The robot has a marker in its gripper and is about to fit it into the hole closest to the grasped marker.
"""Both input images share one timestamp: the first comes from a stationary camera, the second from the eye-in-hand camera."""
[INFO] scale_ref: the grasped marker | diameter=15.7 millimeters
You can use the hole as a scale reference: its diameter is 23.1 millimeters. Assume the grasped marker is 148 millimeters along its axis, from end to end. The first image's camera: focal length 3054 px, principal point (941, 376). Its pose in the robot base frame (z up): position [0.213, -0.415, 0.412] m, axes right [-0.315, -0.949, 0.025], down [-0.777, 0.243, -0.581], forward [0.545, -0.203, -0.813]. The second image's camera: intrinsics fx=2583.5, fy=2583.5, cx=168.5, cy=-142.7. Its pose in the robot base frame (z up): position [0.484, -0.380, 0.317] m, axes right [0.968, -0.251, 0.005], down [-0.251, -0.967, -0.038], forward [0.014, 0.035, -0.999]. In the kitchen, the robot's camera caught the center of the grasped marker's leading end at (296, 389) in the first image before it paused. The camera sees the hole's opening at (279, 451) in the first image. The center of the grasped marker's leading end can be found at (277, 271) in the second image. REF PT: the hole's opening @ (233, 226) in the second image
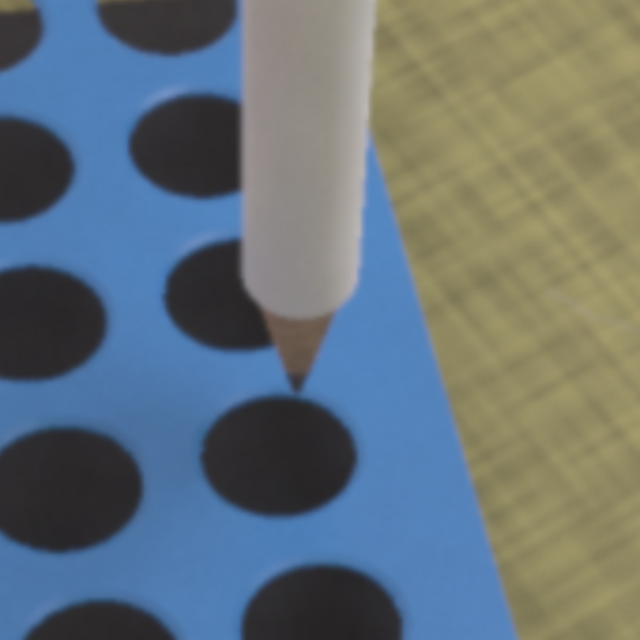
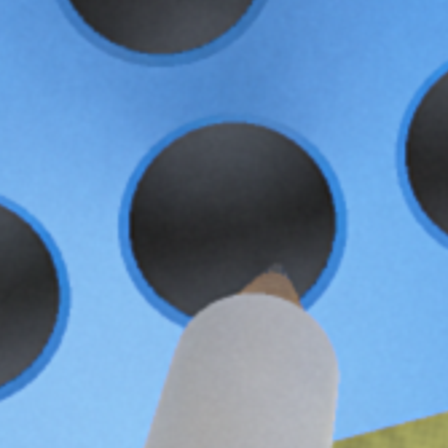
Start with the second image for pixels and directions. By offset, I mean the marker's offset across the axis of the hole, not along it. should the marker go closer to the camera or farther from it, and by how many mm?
closer to the camera, 3.2 mm
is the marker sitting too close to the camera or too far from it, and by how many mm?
too far from the camera, 3.2 mm
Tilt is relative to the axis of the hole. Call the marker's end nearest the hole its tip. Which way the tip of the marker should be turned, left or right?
It should be turned to the left.
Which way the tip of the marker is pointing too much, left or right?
It points too much to the right.
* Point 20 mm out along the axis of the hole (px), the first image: (280, 369)
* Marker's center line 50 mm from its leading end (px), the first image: (302, 208)
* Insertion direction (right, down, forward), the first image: [-0.18, 0.61, 0.77]
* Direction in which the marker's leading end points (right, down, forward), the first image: [-0.20, 0.49, 0.85]
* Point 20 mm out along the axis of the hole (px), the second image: (246, 277)
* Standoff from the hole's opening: 1.02 cm
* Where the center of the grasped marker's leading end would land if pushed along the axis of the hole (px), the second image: (269, 245)
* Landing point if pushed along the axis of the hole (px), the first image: (295, 431)
